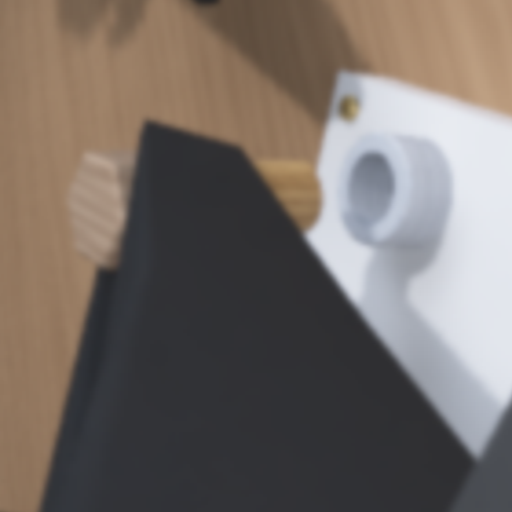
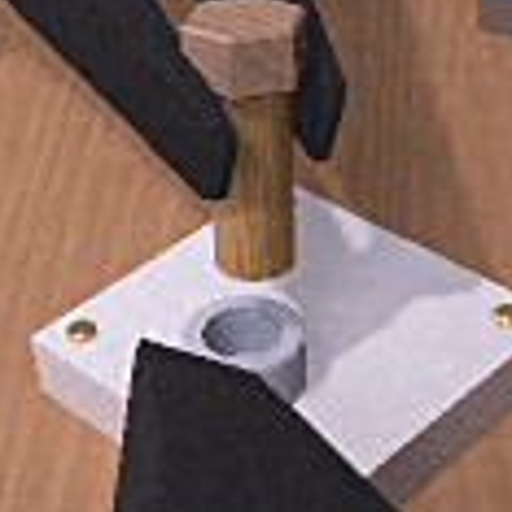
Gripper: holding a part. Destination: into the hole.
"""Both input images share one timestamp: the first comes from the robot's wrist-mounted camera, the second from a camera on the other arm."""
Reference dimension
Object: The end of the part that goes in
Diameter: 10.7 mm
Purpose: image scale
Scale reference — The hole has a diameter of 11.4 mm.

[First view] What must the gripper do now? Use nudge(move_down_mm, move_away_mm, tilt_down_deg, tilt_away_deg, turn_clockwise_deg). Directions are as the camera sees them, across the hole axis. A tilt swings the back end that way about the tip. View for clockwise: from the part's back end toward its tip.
nudge(-2.1, -1.7, -7, 3, 0)
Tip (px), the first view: [300, 196]
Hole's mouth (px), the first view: [370, 188]
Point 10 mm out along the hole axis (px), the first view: [317, 183]
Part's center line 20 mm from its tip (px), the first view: [184, 204]
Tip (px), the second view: [255, 260]
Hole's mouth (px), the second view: [242, 332]
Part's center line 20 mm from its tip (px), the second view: [248, 122]
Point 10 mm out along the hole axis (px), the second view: [237, 275]
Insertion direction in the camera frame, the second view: [0.05, 0.71, 0.70]
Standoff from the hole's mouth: 12 mm
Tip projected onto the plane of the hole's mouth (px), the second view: [260, 327]
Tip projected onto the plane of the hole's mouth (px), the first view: [362, 201]
